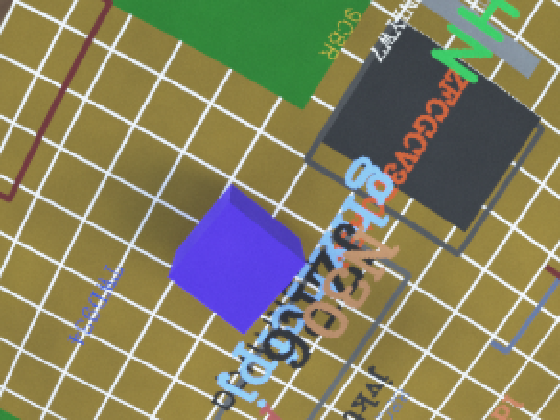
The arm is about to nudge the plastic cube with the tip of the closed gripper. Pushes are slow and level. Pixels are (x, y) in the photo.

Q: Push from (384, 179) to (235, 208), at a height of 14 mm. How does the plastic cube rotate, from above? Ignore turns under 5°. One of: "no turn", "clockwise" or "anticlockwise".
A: anticlockwise
